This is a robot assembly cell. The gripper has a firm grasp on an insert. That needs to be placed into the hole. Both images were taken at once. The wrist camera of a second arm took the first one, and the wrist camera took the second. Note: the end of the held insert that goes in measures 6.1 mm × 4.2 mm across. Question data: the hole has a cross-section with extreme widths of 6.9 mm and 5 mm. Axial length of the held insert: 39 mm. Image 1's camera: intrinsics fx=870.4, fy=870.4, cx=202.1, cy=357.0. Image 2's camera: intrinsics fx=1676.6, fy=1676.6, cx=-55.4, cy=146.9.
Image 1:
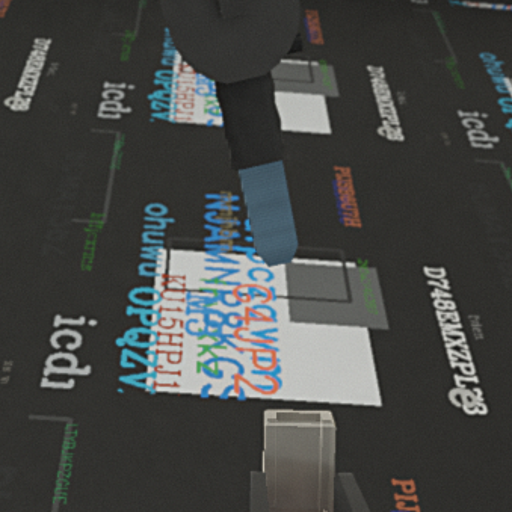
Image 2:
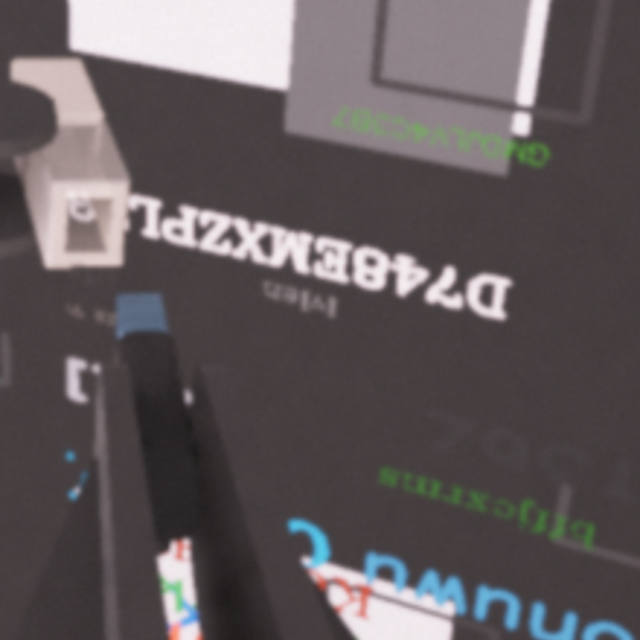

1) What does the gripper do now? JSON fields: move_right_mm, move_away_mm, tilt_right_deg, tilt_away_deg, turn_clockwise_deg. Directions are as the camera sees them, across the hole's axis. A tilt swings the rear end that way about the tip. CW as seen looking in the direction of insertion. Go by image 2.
{"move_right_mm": -1.6, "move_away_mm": 3.1, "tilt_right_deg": 4, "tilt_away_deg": 15, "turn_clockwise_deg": 5}
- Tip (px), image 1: (279, 263)
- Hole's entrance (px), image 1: (299, 416)
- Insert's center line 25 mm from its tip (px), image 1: (245, 93)
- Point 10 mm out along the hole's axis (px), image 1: (300, 352)
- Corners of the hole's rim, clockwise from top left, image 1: (276, 412), (320, 413), (322, 421), (276, 420)
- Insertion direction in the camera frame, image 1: [0.00, 0.98, 0.18]
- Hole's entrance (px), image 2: (88, 225)
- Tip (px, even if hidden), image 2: (137, 315)
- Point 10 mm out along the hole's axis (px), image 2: (105, 273)
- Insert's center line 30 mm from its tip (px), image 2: (156, 446)
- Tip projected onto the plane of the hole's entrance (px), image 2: (94, 197)
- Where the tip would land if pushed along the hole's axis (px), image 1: (276, 415)
